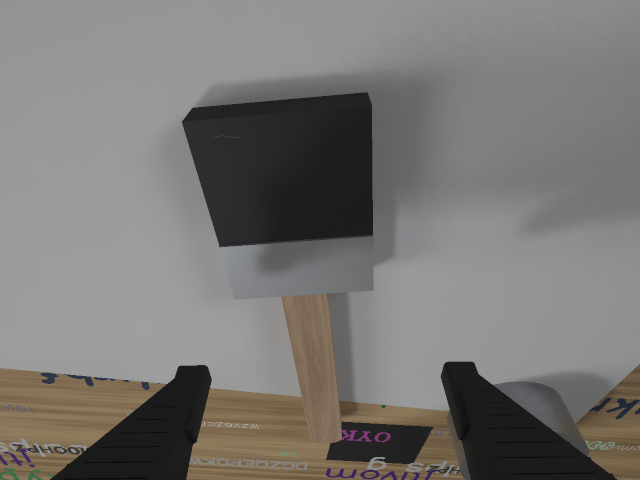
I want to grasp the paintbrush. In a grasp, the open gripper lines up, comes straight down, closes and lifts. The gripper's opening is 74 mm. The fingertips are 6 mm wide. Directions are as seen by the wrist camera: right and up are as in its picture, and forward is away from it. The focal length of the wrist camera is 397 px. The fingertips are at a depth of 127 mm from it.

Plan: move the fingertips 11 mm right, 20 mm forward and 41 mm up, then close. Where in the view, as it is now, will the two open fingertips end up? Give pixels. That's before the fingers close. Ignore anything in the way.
(254, 245) and (453, 241)

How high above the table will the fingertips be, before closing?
6 mm

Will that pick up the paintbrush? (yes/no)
no
